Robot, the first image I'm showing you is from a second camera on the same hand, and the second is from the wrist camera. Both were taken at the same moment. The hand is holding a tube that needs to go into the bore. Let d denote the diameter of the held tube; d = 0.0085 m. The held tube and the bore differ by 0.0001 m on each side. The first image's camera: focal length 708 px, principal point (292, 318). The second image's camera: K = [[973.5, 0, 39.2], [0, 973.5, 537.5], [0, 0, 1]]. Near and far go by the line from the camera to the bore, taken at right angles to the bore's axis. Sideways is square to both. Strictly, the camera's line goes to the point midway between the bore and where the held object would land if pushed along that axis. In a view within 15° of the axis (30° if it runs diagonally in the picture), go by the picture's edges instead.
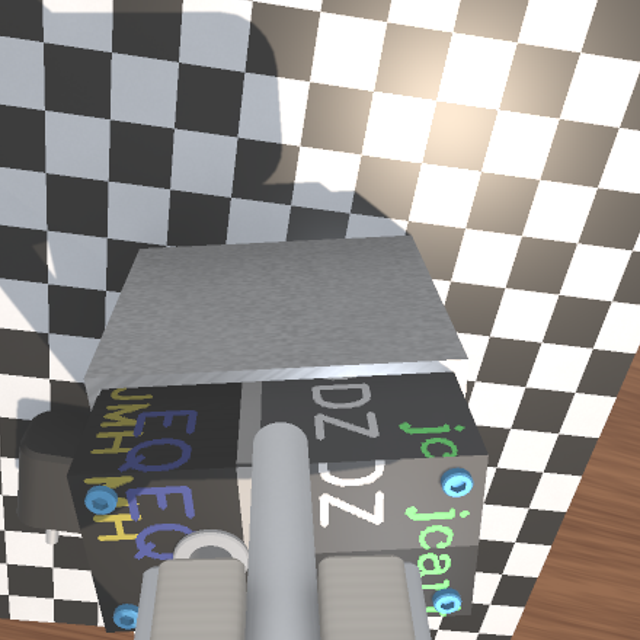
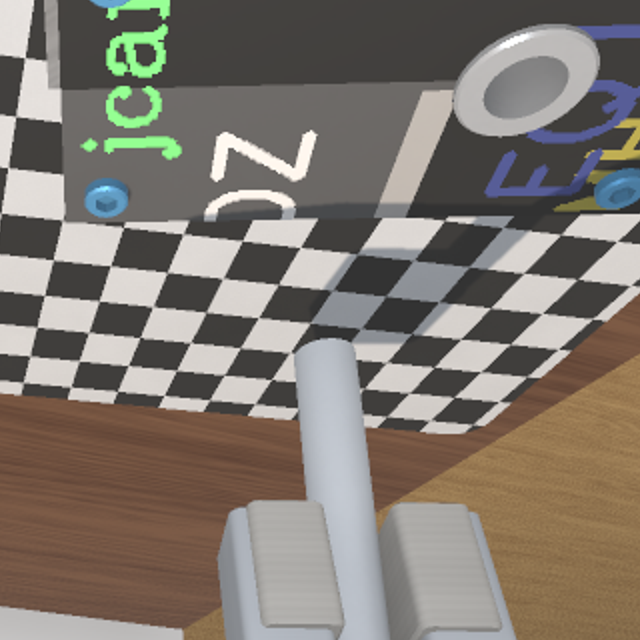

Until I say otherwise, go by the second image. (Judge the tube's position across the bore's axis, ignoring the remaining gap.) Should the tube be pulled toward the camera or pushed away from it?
pulled
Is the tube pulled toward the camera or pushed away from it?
pushed
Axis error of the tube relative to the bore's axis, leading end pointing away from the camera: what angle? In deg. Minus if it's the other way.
0
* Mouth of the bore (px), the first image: (211, 561)
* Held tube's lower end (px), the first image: (280, 444)
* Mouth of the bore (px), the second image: (525, 88)
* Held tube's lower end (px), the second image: (324, 355)
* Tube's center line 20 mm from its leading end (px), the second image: (337, 481)
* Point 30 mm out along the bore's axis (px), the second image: (576, 312)
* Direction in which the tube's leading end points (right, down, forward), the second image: [0.02, -0.92, 0.38]
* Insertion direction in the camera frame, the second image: [0.02, -0.92, 0.38]
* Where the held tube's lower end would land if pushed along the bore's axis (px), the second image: (317, 291)
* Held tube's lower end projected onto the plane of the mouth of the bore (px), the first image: (279, 403)
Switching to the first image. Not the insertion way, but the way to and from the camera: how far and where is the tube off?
38.0 mm too close to the camera
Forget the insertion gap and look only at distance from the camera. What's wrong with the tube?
Too close to the camera.
